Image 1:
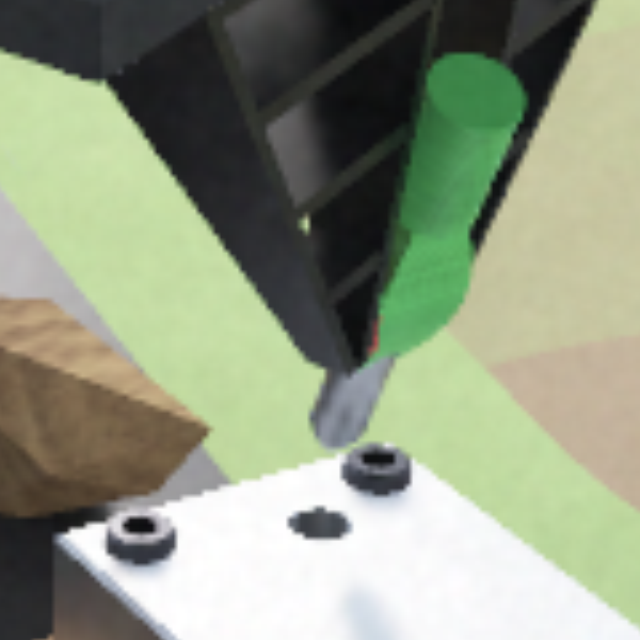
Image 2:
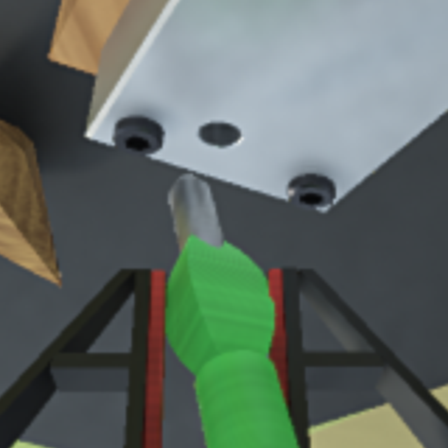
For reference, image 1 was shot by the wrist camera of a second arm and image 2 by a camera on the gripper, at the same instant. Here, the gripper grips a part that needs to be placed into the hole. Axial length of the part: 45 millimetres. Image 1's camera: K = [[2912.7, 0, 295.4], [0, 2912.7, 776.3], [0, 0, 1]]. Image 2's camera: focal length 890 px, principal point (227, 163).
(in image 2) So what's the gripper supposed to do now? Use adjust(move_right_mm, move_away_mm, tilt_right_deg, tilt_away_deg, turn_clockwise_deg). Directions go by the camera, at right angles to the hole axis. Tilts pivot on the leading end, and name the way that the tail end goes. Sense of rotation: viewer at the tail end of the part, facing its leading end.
adjust(3.5, -1.8, -12, 23, 0)
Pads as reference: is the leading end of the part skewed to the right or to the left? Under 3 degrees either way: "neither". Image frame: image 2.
Left
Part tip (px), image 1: (330, 438)
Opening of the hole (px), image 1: (320, 524)
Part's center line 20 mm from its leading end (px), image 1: (390, 296)
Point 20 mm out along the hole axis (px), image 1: (334, 320)
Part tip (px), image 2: (186, 183)
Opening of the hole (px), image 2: (219, 135)
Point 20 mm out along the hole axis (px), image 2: (207, 278)
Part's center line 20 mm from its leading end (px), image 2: (213, 293)
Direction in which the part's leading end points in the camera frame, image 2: [-0.18, -0.56, 0.81]
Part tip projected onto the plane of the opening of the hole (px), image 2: (191, 140)
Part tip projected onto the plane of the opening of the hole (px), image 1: (326, 502)
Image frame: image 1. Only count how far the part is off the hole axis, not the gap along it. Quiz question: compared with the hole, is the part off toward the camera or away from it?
Away from it
